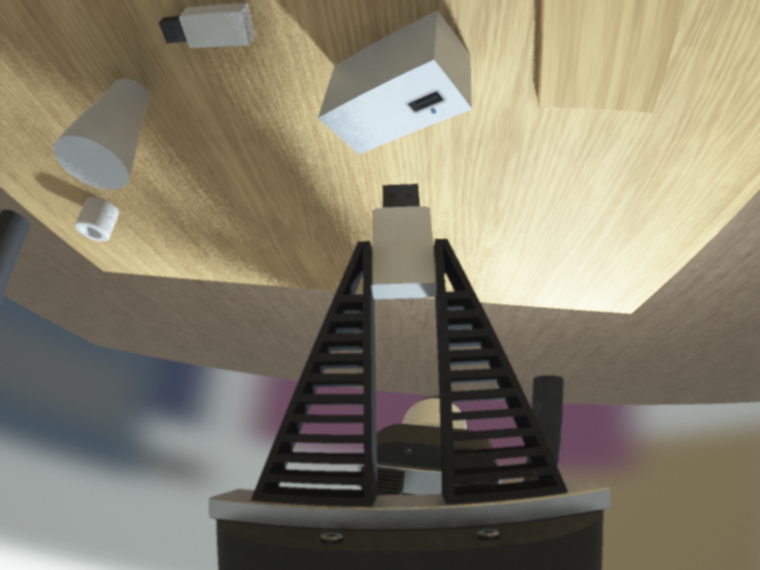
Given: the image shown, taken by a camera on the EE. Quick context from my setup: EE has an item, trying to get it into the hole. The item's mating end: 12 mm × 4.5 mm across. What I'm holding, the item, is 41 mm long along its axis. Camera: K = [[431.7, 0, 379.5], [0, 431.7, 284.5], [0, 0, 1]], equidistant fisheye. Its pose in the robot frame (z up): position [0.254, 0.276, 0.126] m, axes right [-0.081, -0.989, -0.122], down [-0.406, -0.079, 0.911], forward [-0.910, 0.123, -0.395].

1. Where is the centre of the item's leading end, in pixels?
(400, 188)
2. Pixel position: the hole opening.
(425, 101)
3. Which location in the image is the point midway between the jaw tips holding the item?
(402, 249)
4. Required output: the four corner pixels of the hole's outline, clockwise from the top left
(406, 103), (436, 90), (444, 100), (414, 112)
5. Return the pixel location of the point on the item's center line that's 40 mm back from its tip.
(404, 289)
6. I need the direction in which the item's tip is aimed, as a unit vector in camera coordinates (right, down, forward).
[0.00, -0.84, 0.55]
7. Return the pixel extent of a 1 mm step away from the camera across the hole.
2.0
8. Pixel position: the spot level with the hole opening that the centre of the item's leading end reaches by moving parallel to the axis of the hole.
(408, 122)
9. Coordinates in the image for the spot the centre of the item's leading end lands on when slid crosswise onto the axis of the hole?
(419, 168)
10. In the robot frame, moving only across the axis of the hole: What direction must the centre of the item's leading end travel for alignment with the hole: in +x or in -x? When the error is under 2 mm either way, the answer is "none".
+x
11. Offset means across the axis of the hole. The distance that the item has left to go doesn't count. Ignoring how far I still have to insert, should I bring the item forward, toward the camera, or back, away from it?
I should bring it forward.
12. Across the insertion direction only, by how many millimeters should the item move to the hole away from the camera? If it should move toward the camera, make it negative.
-11.5 mm
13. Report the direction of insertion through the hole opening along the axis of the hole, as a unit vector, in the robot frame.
[0.00, 0.00, -1.00]
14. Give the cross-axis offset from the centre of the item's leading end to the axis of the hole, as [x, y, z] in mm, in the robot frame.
[11.0, -6.4, 0.0]
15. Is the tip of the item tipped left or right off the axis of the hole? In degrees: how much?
Left, 7°
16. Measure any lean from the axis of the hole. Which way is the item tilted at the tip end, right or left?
Left
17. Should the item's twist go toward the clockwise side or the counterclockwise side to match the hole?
counterclockwise
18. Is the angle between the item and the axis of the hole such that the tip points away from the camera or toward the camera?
Away
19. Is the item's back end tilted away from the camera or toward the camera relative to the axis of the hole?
Toward
